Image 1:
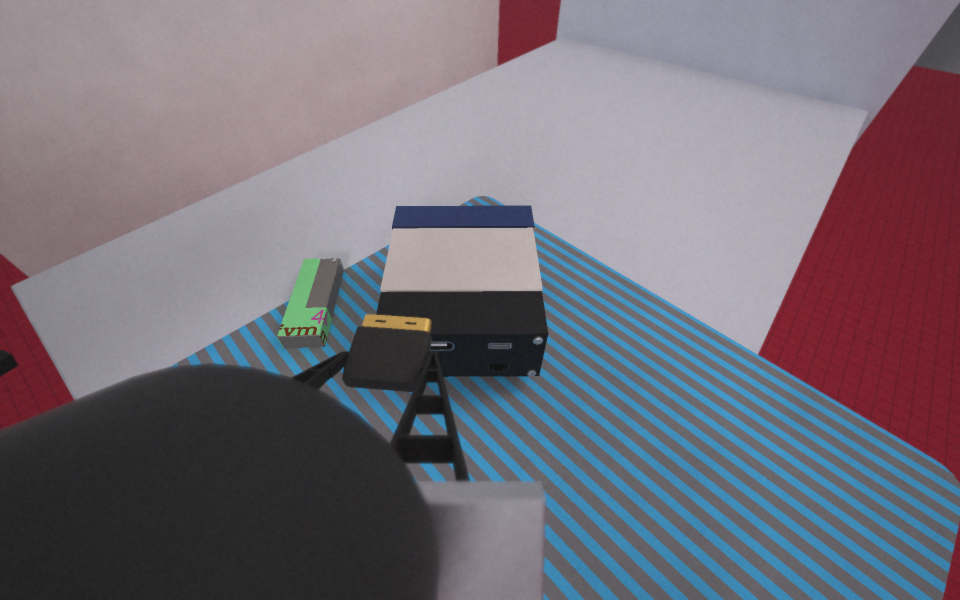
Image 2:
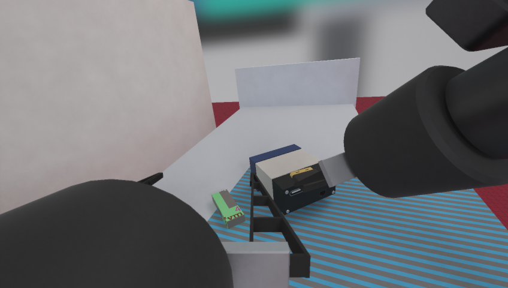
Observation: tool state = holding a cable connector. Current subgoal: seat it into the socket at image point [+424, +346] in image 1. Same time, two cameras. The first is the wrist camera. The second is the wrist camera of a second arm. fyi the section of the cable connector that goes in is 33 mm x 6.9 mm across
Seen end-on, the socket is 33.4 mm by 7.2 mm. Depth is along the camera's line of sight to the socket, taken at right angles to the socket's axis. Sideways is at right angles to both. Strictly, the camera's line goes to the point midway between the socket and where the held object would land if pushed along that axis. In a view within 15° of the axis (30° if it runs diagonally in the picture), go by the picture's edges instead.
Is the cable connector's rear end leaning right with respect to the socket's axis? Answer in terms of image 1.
no
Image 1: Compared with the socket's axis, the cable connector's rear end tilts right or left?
left
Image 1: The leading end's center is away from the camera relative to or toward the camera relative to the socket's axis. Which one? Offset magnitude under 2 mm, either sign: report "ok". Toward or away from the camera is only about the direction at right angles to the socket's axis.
toward
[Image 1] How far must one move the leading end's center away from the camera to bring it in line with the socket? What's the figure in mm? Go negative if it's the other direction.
39.8
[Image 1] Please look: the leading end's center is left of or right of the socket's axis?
left
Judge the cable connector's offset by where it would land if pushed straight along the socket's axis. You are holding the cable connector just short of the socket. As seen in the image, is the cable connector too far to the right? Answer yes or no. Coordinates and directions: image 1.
No
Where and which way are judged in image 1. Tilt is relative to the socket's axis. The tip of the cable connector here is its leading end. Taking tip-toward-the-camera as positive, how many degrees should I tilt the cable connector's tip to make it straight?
-3.8 degrees
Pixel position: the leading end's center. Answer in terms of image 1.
(398, 320)
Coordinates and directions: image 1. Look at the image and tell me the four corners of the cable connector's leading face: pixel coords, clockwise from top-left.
(363, 313), (431, 318), (432, 326), (366, 321)
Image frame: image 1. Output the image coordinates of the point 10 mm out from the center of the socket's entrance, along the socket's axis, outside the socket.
(422, 360)
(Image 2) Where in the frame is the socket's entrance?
(299, 190)
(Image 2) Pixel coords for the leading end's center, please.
(300, 171)
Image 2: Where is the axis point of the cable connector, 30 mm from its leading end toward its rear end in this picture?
(313, 183)
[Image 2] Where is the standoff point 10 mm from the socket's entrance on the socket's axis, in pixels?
(303, 193)
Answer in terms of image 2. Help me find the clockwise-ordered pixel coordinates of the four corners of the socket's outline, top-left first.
(290, 191), (308, 184), (308, 188), (290, 195)
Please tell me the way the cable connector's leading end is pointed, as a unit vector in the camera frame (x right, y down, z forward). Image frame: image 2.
[-0.33, -0.39, 0.86]
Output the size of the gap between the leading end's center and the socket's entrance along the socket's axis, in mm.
13.5 mm
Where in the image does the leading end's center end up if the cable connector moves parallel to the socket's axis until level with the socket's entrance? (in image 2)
(295, 167)
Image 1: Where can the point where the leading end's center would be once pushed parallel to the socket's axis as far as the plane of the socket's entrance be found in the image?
(401, 299)
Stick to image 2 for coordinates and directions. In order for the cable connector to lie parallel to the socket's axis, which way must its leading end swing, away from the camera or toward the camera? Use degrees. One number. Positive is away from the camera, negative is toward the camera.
-1.4
